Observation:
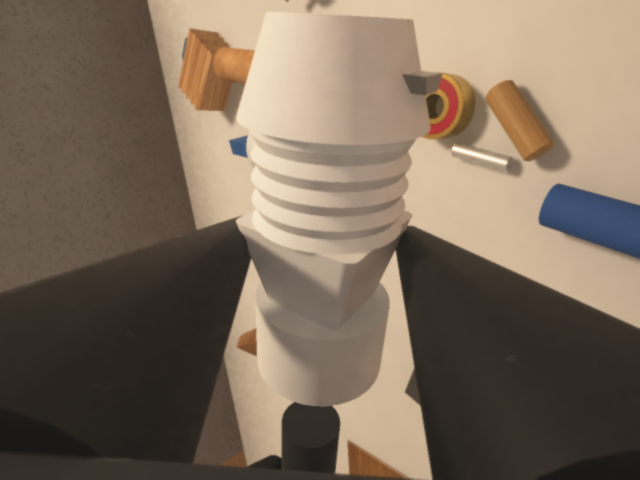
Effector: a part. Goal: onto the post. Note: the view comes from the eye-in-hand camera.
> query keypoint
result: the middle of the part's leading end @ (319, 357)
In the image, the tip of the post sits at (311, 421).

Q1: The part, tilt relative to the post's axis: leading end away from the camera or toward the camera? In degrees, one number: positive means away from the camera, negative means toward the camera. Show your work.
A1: Leading end at (319, 357)
50 mm back along its center line: (334, 93)
If it were straight, that would be at (334, 93)
The difference has a component of 0.0 px away from the camera
At about 1.1 px/mm, that's 0.0 / 1.1 = 0.0 mm
Its tail end leans asin(0.0 / 50) = 0° that way
=> 0
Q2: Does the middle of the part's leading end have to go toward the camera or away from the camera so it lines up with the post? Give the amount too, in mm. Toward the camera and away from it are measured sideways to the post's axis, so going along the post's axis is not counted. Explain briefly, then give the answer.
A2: Leading end at (319, 357), post at (311, 421)
Gap along the axis ≈ 17.6 mm
Pushed straight on, it lands at (315, 417)
Its miss has a component of 3.7 px away from the camera
Scale that way ≈ 3.91 px/mm
Offset = 3.7 / 3.91 = 0.9 mm
=> 0.9 mm toward
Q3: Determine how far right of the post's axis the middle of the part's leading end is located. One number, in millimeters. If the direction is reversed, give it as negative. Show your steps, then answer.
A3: Leading end at (319, 357), post at (311, 421)
Gap along the axis ≈ 17.6 mm
Pushed straight on, it lands at (315, 417)
Its miss has a component of 4.1 px right
Scale that way ≈ 4.61 px/mm
Offset = 4.1 / 4.61 = 0.9 mm
=> 0.9
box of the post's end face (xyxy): [281, 397, 340, 448]
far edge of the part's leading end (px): (320, 318)
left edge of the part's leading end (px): (258, 353)
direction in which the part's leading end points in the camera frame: [-0.05, 0.88, 0.47]
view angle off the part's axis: 46°
